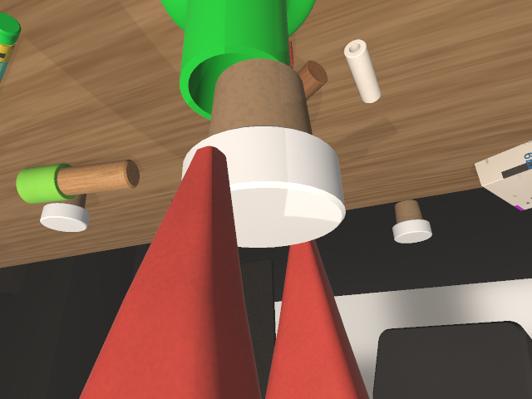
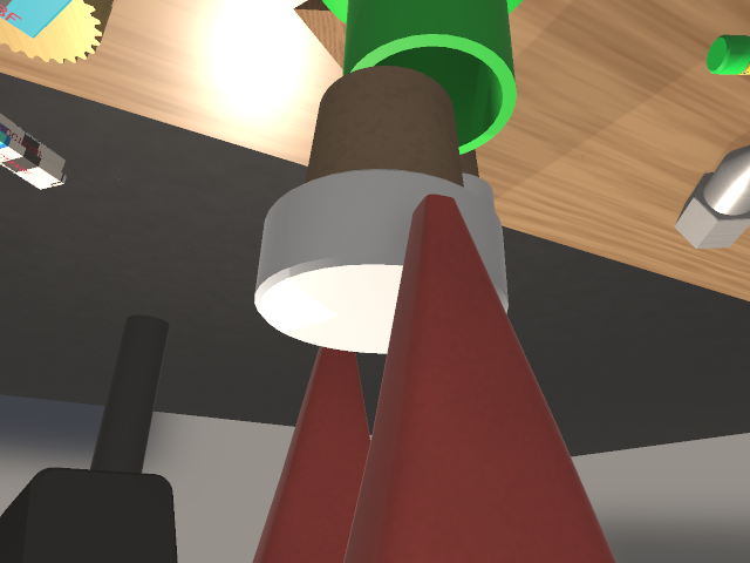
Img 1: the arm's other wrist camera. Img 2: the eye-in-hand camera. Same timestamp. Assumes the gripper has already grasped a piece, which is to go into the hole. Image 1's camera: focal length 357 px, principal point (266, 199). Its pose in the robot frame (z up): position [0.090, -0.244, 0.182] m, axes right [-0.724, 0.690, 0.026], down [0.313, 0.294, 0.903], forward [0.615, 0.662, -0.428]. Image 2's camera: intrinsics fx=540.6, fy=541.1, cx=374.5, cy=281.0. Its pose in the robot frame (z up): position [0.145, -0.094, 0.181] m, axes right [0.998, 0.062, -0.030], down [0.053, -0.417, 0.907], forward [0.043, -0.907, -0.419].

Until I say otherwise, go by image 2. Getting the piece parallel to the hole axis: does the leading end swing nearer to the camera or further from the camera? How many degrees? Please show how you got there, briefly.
If it were straight, the piece would be seen about 48° from end-on
It's seen about 48° from end-on
Its rear end leans 48 - 48 = 0°
Answer: 0°
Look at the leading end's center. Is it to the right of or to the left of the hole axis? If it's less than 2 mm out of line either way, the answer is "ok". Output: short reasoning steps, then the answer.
Leading end at (386, 118), hole at (427, 106)
Gap along the axis ≈ 5.6 mm
Pushed straight in, it lands at (386, 97)
Its miss has a component of 40.9 px to the left
Scale that way ≈ 4.71 px/mm
Offset = 40.9 / 4.71 = 8.7 mm
Answer: left
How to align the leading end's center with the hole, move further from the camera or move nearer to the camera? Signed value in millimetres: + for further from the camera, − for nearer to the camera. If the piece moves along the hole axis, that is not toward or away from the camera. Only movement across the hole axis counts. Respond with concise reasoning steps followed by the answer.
Image 2: leading end at (386, 118), hole at (427, 106)
Image 1: leading end at (259, 93), hole at (236, 90)
Let g be the gap along the axis, d the offset away from image 2's camera, and s the offset to the right in image 2
s ≈ -8.7 mm
In image 2 it looks 2.0 mm out along the axis: 0.73 g + 0.68 d + 0.03 s = 2.0
In image 1 it looks 0.4 mm out along the axis: 0.74 g - 0.39 d + 0.55 s = 0.4
Solving: g = 5.6 mm, d = -2.7 mm
Answer: 2.7
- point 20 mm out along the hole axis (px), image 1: (235, 140)
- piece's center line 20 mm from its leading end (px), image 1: (260, 146)
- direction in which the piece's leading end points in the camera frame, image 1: [-0.03, -0.90, 0.43]
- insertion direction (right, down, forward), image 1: [-0.03, -0.90, 0.43]
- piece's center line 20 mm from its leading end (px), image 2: (383, 200)
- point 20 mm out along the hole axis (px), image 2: (428, 183)
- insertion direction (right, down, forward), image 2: [0.03, -0.91, 0.42]
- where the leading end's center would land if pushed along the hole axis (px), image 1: (259, 79)
